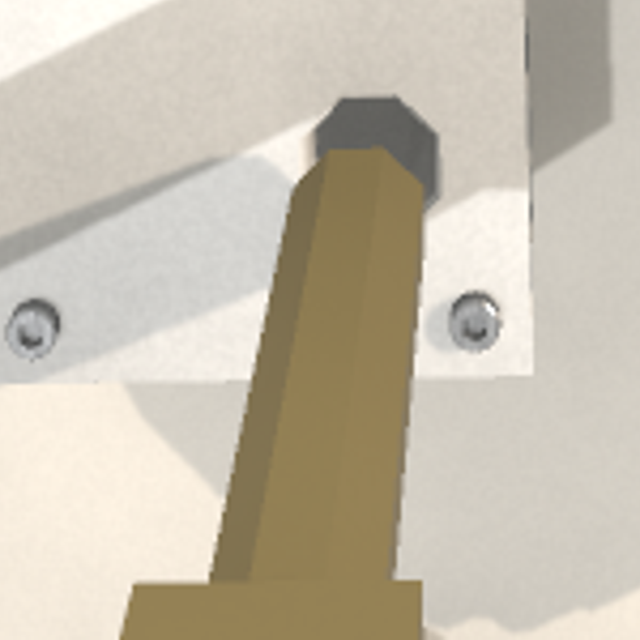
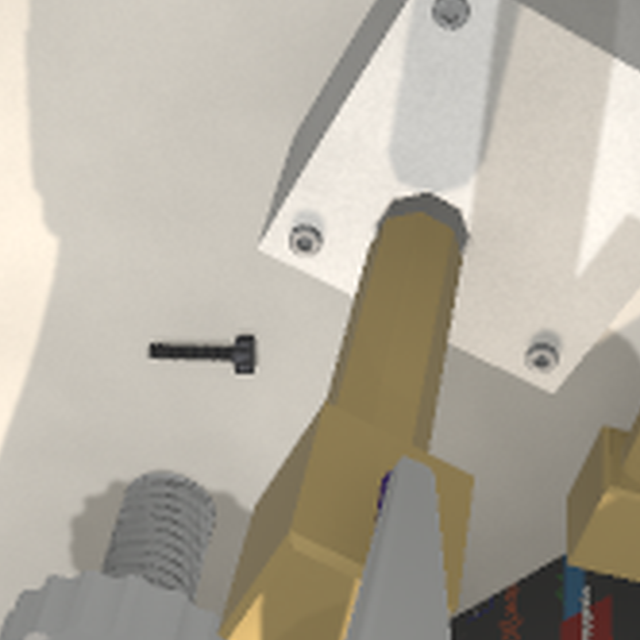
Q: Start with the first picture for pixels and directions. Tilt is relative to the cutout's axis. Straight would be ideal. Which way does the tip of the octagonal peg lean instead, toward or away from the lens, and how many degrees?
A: Toward the lens, 3°

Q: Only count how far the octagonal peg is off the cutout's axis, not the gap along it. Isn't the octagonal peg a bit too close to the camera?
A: No

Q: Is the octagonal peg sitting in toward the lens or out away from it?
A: out

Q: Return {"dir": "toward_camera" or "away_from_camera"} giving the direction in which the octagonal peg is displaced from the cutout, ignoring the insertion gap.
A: {"dir": "away_from_camera"}
